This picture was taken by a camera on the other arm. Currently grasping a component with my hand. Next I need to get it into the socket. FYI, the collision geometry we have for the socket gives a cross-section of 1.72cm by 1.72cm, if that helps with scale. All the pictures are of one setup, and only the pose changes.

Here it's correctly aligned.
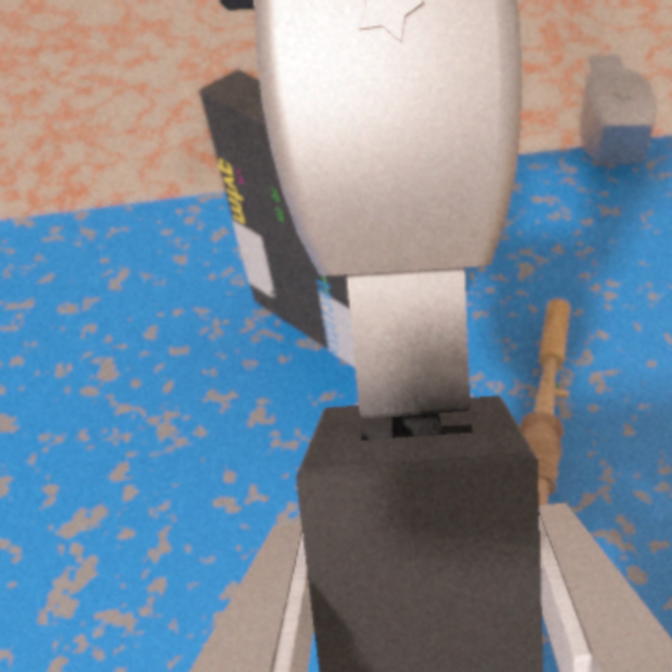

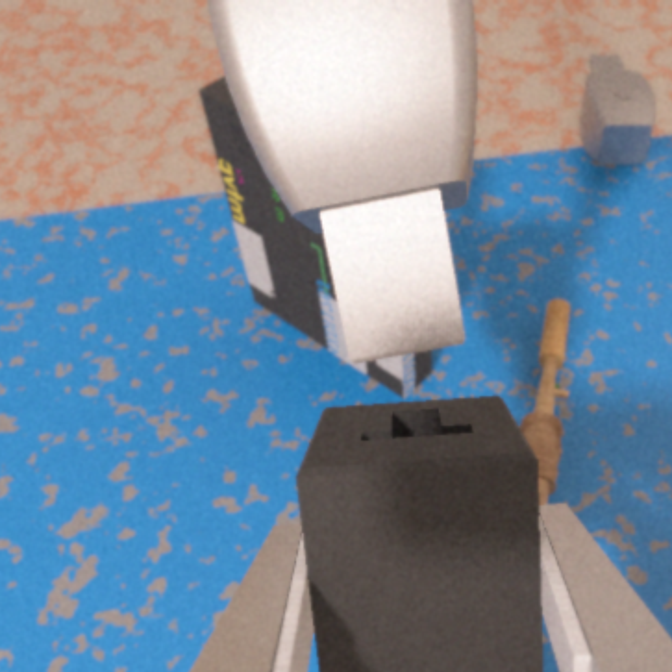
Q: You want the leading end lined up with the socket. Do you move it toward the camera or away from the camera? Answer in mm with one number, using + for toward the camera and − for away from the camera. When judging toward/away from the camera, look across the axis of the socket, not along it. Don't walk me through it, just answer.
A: -5

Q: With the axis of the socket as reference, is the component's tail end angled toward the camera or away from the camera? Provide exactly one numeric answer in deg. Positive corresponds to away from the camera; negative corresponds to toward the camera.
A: 9.2

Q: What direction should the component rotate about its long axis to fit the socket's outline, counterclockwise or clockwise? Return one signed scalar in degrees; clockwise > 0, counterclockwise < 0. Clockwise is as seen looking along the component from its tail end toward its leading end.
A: -3.6

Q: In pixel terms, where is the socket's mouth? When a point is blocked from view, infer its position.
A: [416, 422]

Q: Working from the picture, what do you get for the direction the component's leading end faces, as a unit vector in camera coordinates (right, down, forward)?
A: [0.18, 0.98, 0.13]

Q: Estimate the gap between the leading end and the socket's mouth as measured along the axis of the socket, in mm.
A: 12

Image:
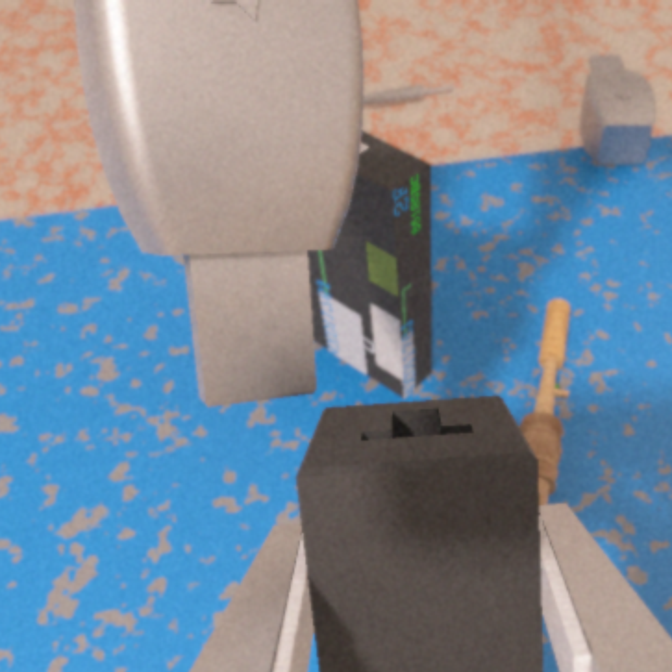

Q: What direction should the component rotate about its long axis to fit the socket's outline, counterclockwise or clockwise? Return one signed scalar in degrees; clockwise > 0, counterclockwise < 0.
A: 25.0

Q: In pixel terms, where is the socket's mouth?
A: [416, 422]

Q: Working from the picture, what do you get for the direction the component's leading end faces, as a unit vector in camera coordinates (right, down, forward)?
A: [0.02, 0.96, 0.28]

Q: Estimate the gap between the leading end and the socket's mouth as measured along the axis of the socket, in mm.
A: 7

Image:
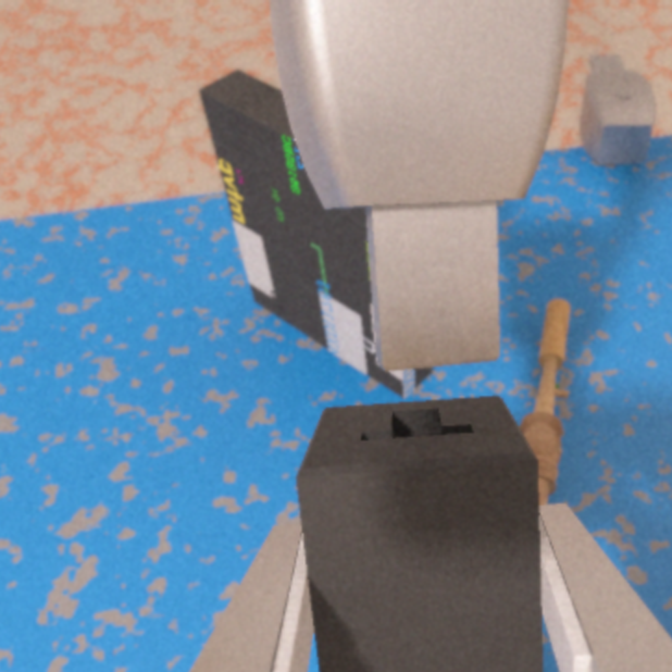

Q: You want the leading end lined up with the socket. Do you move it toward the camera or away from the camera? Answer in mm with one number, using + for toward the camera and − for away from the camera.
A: -8

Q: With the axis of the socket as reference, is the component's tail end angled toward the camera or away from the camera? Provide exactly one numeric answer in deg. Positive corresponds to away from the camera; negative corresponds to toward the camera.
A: -0.6

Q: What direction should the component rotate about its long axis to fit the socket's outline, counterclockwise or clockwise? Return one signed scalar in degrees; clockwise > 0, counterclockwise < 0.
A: 12.3

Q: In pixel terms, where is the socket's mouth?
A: [416, 422]

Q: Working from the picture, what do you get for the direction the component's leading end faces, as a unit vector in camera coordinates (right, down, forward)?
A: [0.04, 0.96, 0.29]

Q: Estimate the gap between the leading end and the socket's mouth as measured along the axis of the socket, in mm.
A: 12

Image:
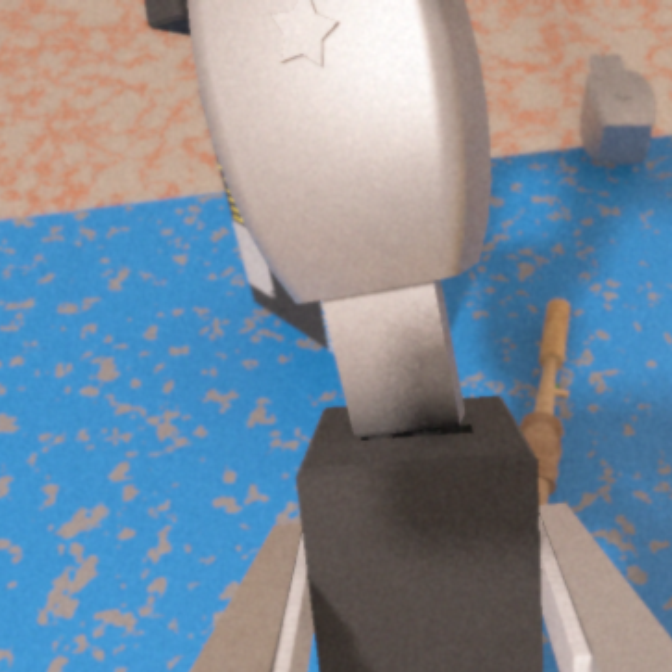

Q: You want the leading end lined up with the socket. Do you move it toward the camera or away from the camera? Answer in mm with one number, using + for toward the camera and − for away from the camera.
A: -2

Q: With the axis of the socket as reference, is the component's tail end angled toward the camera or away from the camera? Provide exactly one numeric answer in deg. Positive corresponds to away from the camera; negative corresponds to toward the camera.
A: -0.3

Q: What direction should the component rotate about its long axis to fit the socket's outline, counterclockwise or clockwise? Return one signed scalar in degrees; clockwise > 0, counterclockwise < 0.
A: -15.1

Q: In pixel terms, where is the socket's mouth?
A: [416, 422]

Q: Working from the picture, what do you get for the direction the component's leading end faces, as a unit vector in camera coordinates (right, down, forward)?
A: [0.19, 0.94, 0.29]

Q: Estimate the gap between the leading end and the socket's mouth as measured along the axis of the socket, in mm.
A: 1

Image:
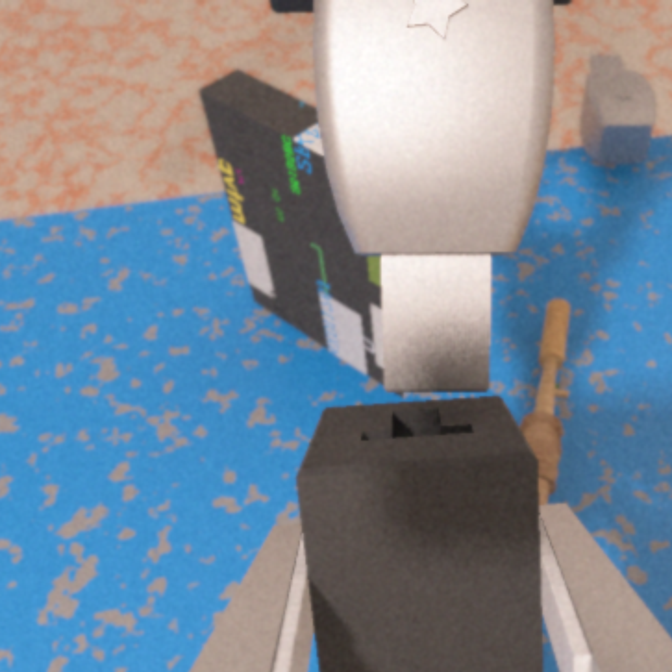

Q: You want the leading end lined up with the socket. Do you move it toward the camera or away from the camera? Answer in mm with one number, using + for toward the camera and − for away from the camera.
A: 7

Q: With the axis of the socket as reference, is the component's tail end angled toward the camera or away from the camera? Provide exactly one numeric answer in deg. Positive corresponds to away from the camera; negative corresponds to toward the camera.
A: 4.0

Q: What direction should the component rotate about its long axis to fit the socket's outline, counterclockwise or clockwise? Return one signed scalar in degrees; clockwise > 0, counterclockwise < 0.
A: -2.5

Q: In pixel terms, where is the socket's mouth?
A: [416, 422]

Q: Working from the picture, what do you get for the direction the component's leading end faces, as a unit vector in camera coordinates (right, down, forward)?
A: [0.01, 0.98, 0.21]

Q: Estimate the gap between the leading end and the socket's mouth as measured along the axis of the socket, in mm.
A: 4

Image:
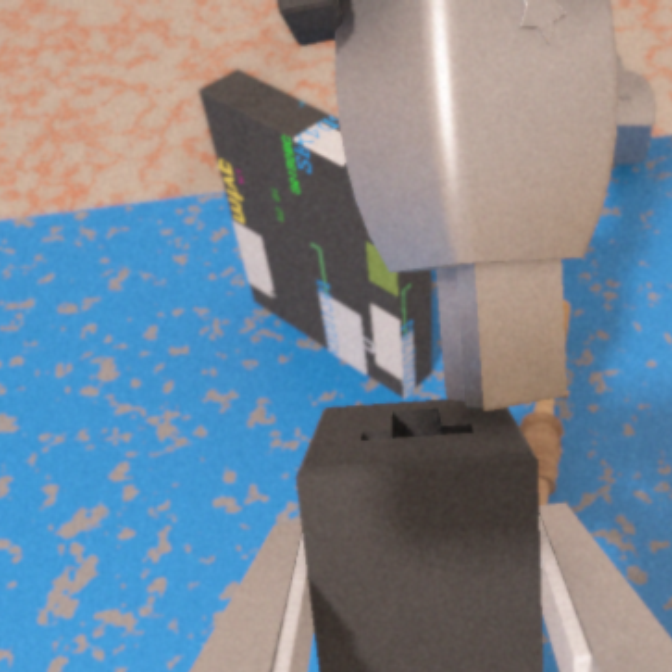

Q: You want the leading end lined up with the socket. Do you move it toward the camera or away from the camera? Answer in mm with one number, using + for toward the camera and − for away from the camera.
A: 1

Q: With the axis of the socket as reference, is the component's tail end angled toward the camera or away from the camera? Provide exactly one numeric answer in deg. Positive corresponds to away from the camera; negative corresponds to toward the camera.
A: 5.1

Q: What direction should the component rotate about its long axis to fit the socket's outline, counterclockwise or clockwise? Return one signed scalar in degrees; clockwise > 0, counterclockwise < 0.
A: 31.6

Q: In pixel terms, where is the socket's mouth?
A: [416, 422]

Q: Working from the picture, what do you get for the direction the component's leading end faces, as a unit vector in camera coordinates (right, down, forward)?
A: [0.07, 0.98, 0.20]

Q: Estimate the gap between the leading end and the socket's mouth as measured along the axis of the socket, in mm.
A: 3

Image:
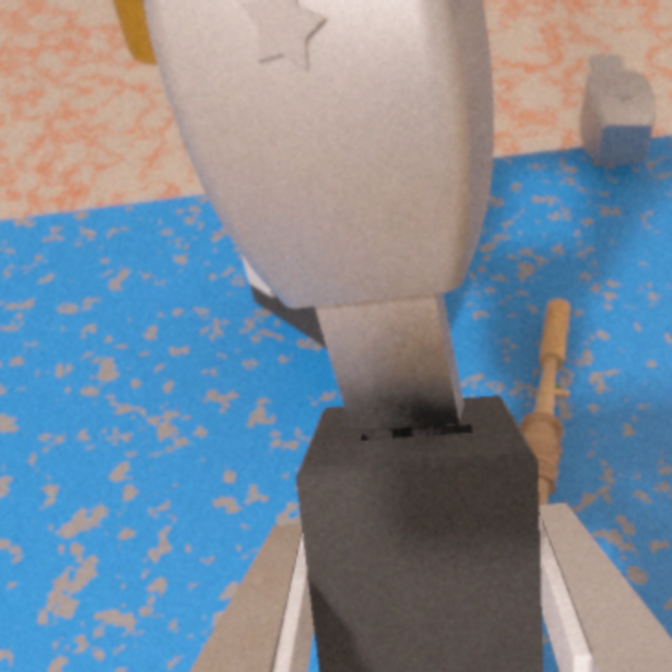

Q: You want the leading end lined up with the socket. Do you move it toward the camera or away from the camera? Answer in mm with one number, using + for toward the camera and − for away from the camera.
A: -4

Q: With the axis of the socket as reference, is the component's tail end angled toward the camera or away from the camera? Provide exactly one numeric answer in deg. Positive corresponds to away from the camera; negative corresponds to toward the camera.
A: -15.9

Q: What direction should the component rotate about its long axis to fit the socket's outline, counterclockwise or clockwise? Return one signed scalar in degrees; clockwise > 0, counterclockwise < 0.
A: -15.0

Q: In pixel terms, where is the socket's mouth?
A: [416, 422]

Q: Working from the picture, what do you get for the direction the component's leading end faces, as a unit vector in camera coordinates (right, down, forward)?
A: [0.18, 0.83, 0.54]

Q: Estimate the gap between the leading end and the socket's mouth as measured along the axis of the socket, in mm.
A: 5
